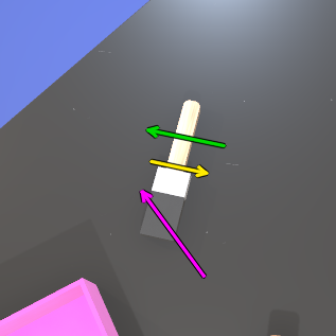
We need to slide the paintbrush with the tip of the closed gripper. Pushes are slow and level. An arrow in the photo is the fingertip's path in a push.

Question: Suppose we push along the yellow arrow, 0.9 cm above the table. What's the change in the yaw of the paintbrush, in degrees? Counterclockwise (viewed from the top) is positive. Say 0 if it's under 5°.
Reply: -37
